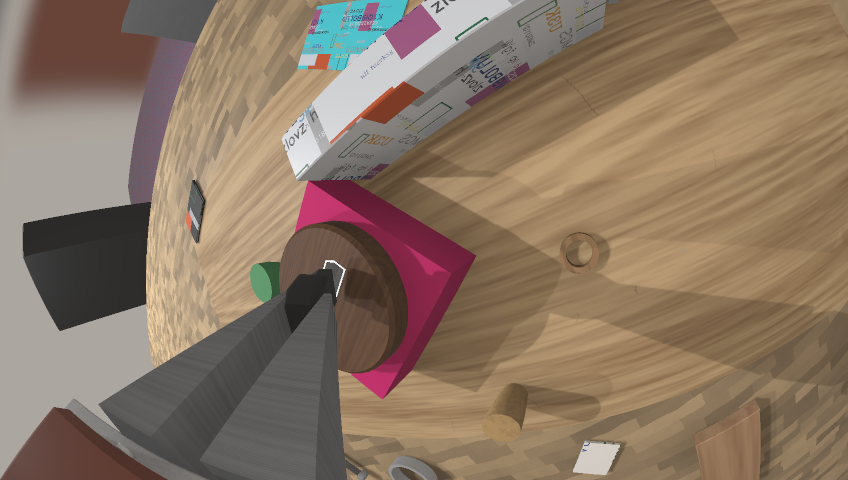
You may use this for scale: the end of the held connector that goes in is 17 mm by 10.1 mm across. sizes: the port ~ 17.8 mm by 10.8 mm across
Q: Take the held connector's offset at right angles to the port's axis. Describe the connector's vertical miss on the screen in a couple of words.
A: Too far down

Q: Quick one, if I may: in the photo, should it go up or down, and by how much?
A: Up, 1.7 mm

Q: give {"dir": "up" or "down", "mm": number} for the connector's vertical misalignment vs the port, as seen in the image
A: {"dir": "down", "mm": 1.7}

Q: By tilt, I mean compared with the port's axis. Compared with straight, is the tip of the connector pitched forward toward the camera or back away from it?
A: The tip is pitched back away from the camera.

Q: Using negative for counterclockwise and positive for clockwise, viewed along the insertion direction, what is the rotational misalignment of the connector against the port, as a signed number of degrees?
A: -23°

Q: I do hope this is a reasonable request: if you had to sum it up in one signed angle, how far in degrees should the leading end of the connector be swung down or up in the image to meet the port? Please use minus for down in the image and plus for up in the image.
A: -20°

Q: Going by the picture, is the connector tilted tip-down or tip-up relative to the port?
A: tip-up

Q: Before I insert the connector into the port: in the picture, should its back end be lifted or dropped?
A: Lifted

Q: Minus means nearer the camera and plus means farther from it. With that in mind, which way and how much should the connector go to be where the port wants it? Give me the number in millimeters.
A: +1.4 mm

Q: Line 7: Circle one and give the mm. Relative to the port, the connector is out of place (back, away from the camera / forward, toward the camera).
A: Forward, toward the camera, 1.4 mm
